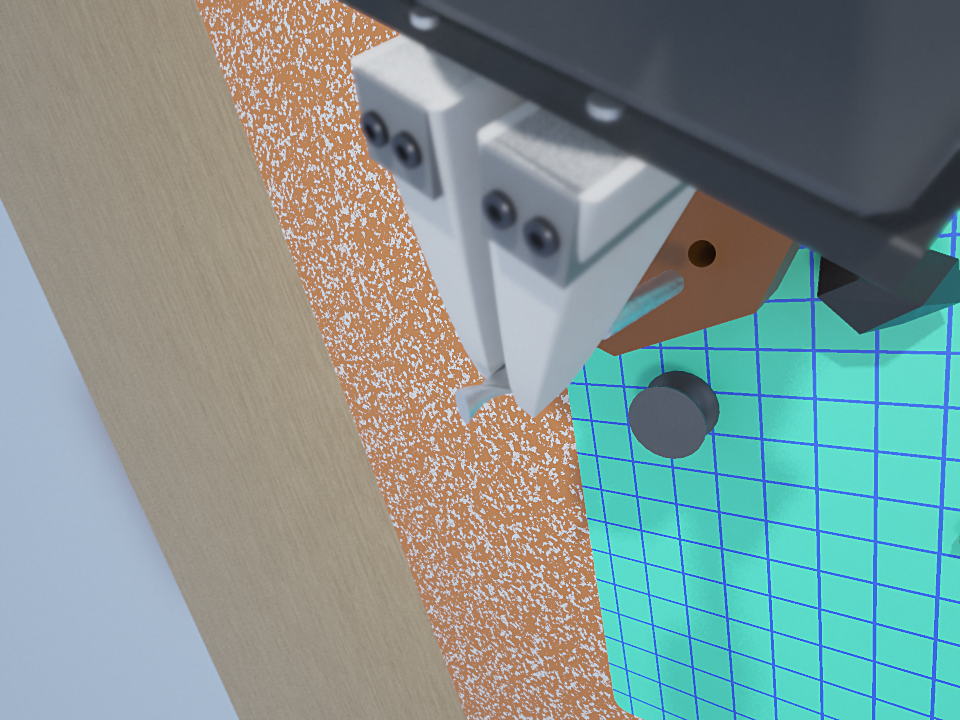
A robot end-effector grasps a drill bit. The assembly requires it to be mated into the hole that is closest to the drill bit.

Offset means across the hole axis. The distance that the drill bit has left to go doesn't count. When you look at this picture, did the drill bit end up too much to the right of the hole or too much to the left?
left

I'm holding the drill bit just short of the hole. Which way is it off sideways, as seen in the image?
Left.

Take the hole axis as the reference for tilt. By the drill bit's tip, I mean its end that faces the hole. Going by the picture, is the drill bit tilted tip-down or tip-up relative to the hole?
tip-up

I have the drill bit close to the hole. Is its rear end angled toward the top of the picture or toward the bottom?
Bottom

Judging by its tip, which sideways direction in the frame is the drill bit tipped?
Right

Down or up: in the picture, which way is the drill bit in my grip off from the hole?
down

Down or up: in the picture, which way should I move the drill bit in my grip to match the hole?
up

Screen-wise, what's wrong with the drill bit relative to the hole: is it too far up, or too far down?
It's too far down on the screen.
